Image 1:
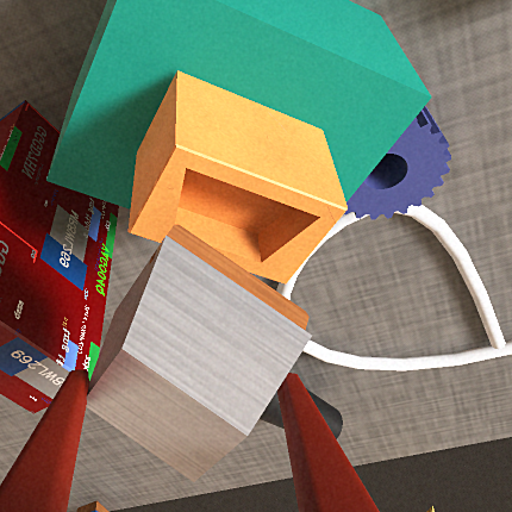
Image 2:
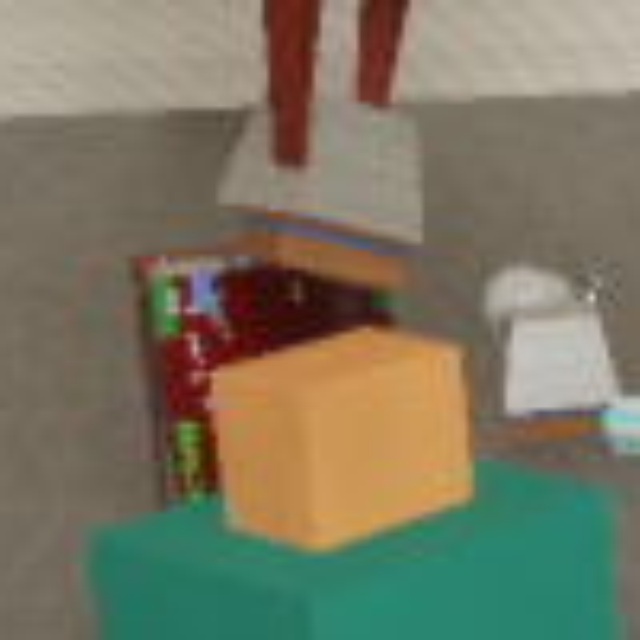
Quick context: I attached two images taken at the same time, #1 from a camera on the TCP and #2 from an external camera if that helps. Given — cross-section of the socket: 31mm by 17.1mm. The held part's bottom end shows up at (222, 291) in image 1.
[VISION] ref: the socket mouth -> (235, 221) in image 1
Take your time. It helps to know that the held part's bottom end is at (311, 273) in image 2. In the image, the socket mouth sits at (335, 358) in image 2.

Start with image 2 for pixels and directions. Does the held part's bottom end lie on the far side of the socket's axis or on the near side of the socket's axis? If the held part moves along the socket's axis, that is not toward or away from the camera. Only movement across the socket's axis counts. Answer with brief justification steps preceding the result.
Image 2: leading end at (311, 273), socket at (335, 358)
Image 1: leading end at (222, 291), socket at (235, 221)
Let g be the gap along the axis, d the offset away from image 2's camera, and s the offset to the right in image 2
s ≈ -2.8 mm
In image 2 it looks 16.1 mm out along the axis: 0.97 g + 0.26 d = 16.1
In image 1 it looks -4.0 mm across the axis (right is positive): -0.95 d - 0.31 s = -4.0
Solving: g = 15.2 mm, d = 5.1 mm
Answer: Far side
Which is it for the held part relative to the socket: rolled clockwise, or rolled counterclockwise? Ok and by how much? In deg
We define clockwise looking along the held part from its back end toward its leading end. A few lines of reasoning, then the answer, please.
Across its leading end, its midline runs from (251, 259) to (369, 286)
Matched to the socket, that would run from (253, 259) to (367, 286)
So it's rolled about 2° clockwise
Answer: 2° clockwise
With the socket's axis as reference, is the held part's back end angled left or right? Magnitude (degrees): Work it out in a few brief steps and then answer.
Leading end at (311, 273)
30 mm back along its center line: (339, 114)
If it were straight, that would be at (295, 112)
The difference has a component of 44.1 px right
At about 5.54 px/mm, that's 44.1 / 5.54 = 8.0 mm
Its back end leans asin(8.0 / 30) = 15° that way, so its leading end points left
Answer: 15° right
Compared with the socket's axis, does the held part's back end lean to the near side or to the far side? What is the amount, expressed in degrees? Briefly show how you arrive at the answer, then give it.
If it were straight, the held part would be seen about 77° from end-on
It's seen about 92° from end-on
Its back end leans 92 - 77 = 15° to the far side, so its leading end points to the near side
Answer: 15° to the far side
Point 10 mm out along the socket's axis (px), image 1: (239, 255)
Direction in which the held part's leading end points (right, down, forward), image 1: [0.36, -0.48, 0.80]
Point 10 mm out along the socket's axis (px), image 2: (330, 306)
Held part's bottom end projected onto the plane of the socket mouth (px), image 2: (319, 352)
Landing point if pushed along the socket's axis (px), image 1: (218, 238)
